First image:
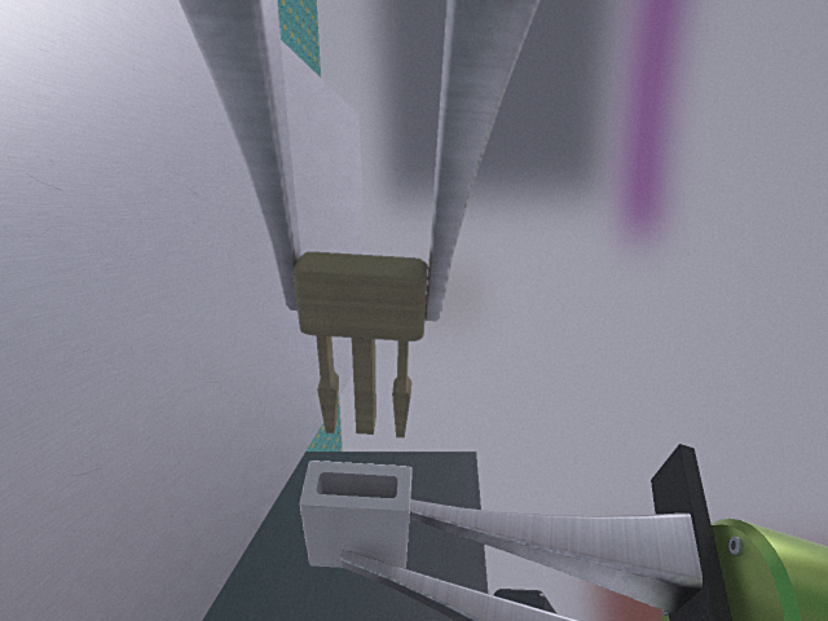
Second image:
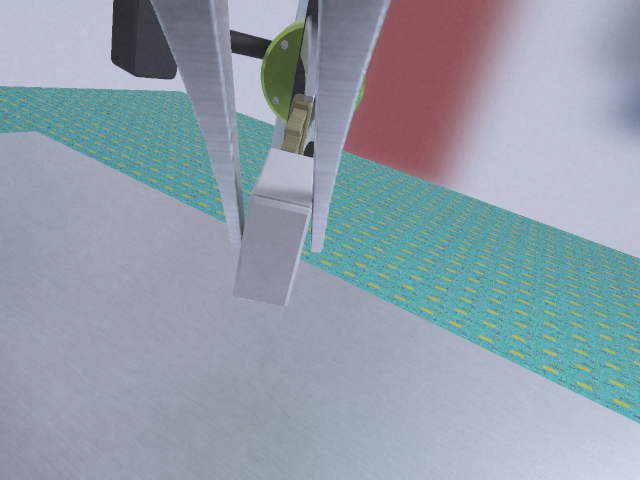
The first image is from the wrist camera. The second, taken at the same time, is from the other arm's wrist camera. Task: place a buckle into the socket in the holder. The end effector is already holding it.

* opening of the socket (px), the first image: x=357, y=485
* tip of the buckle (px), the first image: x=366, y=426
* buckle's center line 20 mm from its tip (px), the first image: x=364, y=362
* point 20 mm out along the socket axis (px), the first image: x=355, y=437
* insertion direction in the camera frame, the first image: [-0.05, 0.78, 0.63]
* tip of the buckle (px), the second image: x=287, y=154
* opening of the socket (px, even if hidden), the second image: x=283, y=196
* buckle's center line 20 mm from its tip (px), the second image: x=293, y=137
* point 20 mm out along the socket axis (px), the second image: x=289, y=171
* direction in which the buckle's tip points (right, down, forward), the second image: [-0.04, 0.50, -0.87]
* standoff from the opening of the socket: 27.2 mm
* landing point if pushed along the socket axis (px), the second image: x=279, y=186
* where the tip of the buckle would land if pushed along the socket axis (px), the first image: x=367, y=492
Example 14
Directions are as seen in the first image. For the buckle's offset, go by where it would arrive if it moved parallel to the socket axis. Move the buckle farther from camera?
Yes
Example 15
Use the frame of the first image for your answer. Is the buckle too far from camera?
No
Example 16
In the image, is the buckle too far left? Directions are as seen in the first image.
No
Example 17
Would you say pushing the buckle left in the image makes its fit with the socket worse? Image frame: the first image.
No
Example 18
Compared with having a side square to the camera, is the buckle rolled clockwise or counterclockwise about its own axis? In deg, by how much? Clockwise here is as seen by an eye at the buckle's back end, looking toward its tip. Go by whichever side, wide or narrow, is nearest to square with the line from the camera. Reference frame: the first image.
9° clockwise
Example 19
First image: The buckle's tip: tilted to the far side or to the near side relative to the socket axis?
near side
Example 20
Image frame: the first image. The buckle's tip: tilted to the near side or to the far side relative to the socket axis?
near side
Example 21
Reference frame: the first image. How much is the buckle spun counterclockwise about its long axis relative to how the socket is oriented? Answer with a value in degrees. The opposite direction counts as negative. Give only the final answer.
-1
